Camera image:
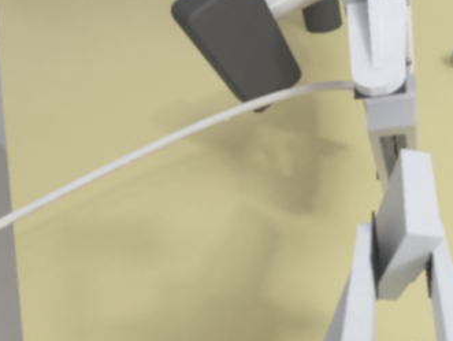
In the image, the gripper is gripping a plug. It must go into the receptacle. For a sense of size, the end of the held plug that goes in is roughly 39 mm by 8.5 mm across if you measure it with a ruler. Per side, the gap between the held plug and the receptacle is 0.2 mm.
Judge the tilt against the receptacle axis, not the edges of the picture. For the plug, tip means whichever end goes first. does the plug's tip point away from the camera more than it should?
yes
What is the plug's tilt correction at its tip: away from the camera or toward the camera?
The tip needs 7° toward the camera.
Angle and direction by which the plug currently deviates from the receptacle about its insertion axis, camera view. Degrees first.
22° clockwise
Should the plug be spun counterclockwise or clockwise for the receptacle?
Counterclockwise
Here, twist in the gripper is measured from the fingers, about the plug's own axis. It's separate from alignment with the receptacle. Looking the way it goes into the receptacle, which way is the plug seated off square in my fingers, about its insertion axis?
Clockwise
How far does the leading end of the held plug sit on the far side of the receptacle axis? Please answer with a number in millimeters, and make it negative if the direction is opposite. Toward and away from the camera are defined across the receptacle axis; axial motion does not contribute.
-8
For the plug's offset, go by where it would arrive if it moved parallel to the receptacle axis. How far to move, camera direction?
8 mm away from the camera.
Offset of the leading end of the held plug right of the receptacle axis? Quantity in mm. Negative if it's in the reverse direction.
-1
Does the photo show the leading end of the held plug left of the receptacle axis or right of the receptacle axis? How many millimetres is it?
Left, 1 mm
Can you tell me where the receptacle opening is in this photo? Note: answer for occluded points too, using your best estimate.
(397, 171)
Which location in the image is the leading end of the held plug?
(397, 193)
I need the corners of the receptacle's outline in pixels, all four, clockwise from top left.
(378, 136), (405, 133), (412, 197), (392, 199)
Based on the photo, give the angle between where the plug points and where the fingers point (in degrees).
12 degrees
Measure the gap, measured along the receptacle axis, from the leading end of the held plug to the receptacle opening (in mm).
16 mm
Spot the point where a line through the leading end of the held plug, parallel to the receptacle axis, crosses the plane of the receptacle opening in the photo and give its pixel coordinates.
(395, 157)
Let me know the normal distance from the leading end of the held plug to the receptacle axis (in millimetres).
9 mm
